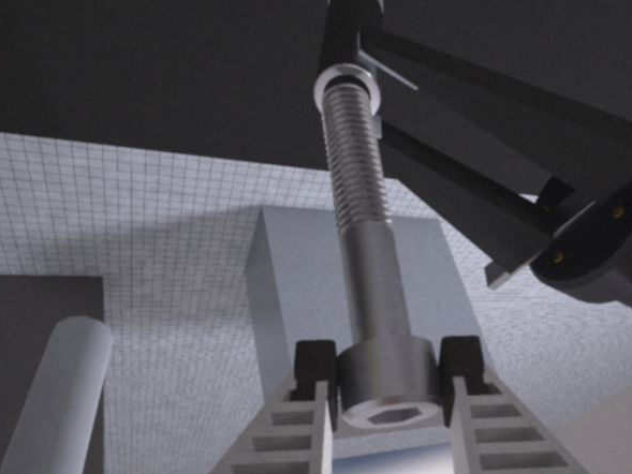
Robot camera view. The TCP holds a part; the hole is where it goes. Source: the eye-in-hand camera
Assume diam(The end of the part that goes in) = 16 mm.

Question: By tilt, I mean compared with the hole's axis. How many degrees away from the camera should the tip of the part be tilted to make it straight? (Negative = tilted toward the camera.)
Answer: 11°

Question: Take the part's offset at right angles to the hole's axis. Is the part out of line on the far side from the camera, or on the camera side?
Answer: On the camera side, 5.6 mm.

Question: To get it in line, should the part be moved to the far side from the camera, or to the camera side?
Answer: To the far side from the camera, 5.6 mm.

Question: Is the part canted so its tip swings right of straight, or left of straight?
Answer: Left

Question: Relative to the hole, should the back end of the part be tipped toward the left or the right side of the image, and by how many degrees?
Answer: Toward the left side, 11 degrees
